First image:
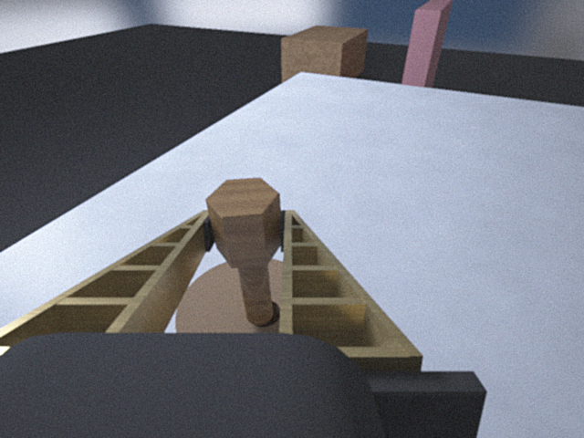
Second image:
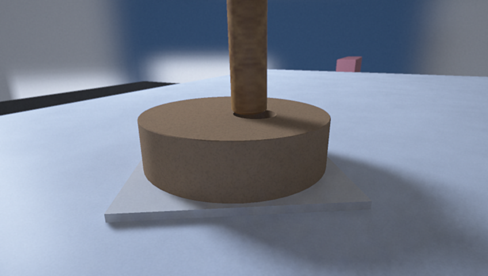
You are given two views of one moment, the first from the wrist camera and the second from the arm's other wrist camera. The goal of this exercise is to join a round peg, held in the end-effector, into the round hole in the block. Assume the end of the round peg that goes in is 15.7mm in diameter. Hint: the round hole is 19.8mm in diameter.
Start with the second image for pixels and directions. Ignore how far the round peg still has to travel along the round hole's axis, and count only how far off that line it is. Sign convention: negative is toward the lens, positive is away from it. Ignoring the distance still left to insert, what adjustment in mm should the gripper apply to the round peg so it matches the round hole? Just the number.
2.5
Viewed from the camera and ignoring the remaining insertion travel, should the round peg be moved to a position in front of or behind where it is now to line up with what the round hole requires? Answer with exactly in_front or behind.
behind
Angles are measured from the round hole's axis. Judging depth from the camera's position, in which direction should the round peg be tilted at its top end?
Away from the camera's position
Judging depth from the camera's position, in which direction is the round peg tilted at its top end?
Toward the camera's position
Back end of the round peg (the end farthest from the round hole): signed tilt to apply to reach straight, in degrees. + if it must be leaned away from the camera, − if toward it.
3°
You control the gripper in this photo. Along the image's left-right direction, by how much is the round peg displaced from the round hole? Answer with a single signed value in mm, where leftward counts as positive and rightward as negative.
+2.4 mm
